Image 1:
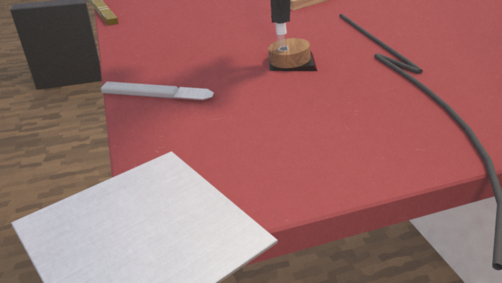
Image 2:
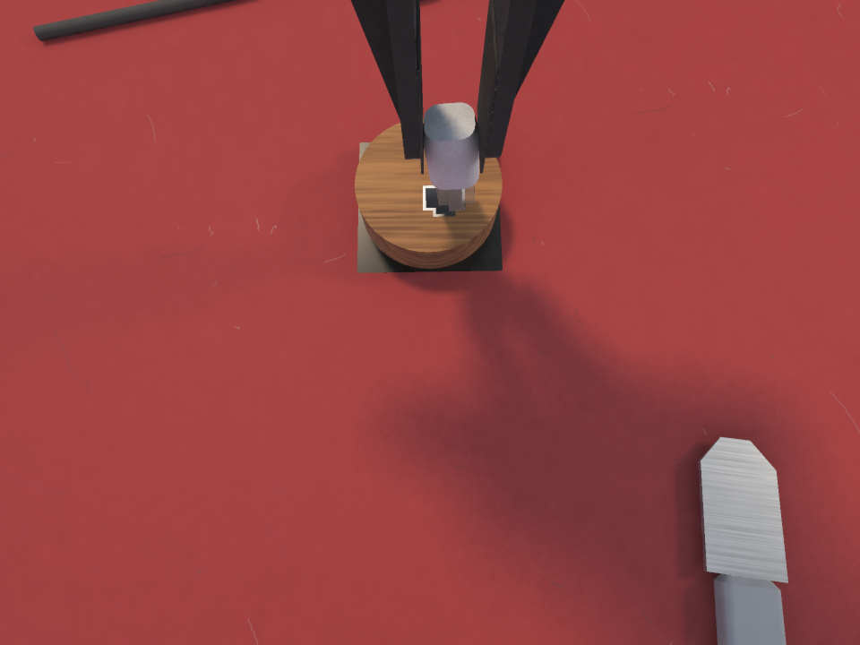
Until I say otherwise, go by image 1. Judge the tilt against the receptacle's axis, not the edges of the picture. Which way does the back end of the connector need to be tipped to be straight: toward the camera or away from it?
The back end needs to be tipped toward the camera.

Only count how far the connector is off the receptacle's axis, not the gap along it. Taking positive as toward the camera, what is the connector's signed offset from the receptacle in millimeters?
+4 mm

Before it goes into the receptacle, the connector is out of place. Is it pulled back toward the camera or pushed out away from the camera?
Pulled back

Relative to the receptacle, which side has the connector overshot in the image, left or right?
Left

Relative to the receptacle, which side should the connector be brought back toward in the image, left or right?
Right

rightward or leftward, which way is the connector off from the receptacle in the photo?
leftward
